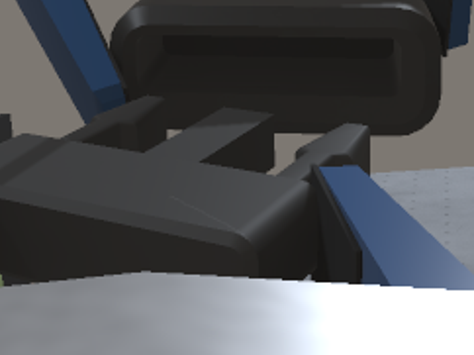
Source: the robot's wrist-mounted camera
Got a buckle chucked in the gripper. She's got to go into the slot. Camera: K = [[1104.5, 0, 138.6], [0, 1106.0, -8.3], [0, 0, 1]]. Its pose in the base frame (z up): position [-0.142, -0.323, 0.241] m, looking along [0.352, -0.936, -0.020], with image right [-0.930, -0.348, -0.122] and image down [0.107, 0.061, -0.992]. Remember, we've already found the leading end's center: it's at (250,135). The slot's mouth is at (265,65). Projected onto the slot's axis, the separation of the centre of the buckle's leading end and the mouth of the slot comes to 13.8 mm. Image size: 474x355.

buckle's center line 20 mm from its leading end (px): (175,184)
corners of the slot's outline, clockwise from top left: (135,34), (401,38), (400,97), (136,91)
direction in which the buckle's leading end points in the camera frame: [0.52, -0.17, 0.84]
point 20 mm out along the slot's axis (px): (254,102)
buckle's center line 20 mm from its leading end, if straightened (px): (236,187)
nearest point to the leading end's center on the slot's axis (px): (258,90)

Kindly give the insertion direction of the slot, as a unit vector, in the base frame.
[0.15, -0.98, 0.12]

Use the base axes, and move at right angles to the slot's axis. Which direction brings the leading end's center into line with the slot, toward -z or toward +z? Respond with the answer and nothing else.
+z

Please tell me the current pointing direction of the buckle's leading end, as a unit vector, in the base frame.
[-0.21, -0.97, 0.09]

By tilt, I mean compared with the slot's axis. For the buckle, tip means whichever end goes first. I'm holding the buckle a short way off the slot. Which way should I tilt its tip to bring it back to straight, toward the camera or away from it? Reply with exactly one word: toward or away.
away

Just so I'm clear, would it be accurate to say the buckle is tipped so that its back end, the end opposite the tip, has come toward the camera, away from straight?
No

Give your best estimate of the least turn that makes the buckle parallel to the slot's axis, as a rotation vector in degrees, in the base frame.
[-2, 2, 21]

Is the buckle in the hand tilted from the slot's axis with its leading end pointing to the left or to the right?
right

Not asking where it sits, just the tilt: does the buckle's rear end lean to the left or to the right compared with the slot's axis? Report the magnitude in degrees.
20° left

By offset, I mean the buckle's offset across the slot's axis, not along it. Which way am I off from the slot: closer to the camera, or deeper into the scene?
Deeper into the scene.

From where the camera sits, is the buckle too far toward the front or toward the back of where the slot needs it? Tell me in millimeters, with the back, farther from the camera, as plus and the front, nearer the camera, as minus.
+6.2 mm
